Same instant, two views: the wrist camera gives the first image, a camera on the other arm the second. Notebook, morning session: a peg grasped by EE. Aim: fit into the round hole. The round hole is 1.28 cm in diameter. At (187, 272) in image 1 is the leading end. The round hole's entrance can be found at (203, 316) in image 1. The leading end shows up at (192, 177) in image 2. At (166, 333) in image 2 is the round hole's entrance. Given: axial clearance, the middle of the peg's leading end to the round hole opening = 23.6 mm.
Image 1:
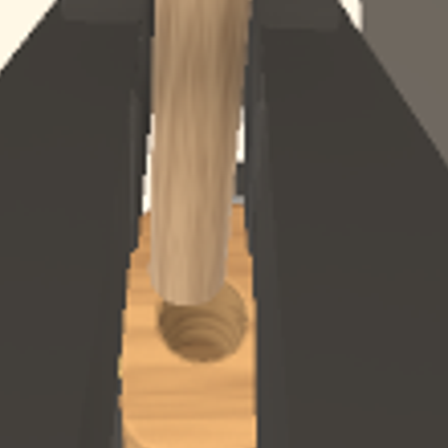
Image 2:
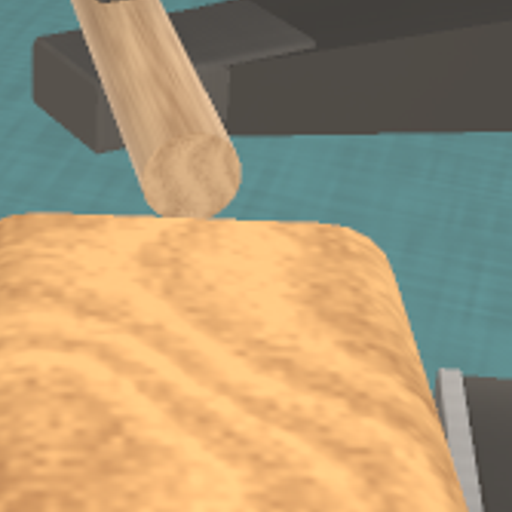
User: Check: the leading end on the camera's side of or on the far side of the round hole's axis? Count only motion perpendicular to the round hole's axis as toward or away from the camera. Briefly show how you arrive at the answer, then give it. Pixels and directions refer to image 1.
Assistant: Image 1: leading end at (187, 272), round hole at (203, 316)
Image 2: leading end at (192, 177), round hole at (166, 333)
Let g be the gap along the axis, d the offset away from image 1's camera, and s the offset to the right in image 1
s ≈ -2.5 mm
In image 1 it looks 5.3 mm out along the axis: 0.36 g + 0.93 d + 0.02 s = 5.3
In image 2 it looks 14.5 mm out along the axis: 0.54 g + 0.08 d - 0.84 s = 14.5
Solving: g = 23.5 mm, d = -3.3 mm
So: Camera's side
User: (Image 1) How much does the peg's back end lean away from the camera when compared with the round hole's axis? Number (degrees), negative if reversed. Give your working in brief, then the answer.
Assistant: If it were straight, the peg would be seen about 23° from end-on
It's seen about 31° from end-on
Its back end leans 31 - 23 = 8° away from the camera, so its leading end points towards the camera
So: 8
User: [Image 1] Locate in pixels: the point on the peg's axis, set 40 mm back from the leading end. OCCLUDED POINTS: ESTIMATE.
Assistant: (198, 73)
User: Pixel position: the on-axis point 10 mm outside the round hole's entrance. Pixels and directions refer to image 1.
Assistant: (205, 289)
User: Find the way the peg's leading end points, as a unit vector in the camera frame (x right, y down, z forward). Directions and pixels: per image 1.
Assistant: [-0.09, 0.71, 0.70]
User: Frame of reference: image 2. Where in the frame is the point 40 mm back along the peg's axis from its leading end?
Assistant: (124, 23)
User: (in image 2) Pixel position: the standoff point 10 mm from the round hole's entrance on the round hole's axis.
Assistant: (161, 273)
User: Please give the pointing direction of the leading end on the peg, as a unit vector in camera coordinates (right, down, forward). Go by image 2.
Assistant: [0.29, 0.36, -0.89]
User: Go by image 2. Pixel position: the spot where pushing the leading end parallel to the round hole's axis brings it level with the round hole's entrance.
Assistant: (207, 306)
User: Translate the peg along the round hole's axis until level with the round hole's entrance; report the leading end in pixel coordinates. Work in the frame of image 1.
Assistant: (184, 338)
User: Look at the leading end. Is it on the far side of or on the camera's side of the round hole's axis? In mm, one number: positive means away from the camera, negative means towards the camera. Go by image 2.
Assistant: -2.1
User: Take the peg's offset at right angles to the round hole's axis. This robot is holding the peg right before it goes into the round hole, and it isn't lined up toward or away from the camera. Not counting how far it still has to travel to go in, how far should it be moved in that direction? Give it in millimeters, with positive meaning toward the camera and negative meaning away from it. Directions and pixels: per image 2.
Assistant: -2.1 mm
